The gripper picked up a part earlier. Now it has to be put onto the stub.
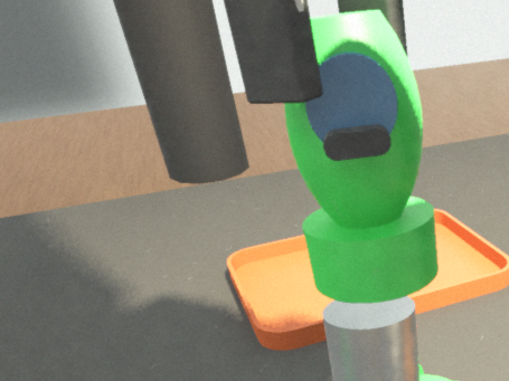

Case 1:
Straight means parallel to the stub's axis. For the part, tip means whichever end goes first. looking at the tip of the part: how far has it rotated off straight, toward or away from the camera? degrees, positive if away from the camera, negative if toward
+4°
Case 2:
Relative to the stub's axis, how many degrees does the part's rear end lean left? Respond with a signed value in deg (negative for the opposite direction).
2
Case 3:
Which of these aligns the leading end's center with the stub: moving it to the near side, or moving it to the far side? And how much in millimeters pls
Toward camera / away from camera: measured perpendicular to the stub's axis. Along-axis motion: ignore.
8.9 mm to the far side
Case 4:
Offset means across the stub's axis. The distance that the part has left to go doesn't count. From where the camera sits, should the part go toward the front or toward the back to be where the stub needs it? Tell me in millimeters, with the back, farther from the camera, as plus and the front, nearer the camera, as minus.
+8.9 mm
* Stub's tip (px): [368, 308]
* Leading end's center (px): [376, 274]
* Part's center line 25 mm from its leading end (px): [361, 168]
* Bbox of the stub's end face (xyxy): [322, 290, 415, 329]
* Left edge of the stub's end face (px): [322, 313]
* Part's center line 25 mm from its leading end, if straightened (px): [365, 165]
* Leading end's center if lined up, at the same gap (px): [363, 263]
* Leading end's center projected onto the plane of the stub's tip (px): [381, 321]
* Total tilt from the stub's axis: 4°
